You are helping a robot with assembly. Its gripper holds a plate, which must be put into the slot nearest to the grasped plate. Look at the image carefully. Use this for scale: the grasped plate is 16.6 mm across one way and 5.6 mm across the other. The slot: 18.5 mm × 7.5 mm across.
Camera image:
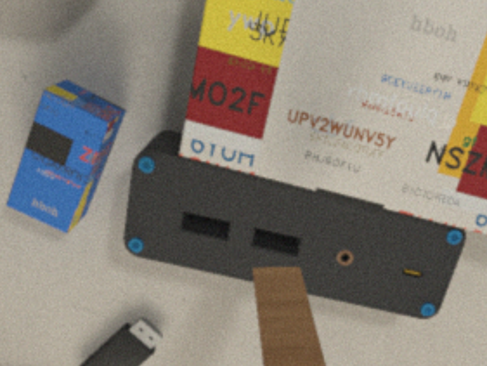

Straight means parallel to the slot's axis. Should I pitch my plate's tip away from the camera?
Yes.

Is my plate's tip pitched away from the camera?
No.

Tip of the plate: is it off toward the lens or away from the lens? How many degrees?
Toward the lens, 2°

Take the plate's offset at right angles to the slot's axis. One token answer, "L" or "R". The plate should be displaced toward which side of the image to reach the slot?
L

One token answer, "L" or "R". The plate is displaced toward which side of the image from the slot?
R

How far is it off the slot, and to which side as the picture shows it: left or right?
1 mm to the right

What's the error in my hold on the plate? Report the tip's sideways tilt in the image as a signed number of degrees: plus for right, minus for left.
-7°

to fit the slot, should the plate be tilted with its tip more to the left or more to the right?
right

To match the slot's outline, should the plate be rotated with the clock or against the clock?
with

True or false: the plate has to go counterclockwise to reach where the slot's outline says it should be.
False.

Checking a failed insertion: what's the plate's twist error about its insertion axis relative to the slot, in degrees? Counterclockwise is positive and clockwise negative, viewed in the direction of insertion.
12°
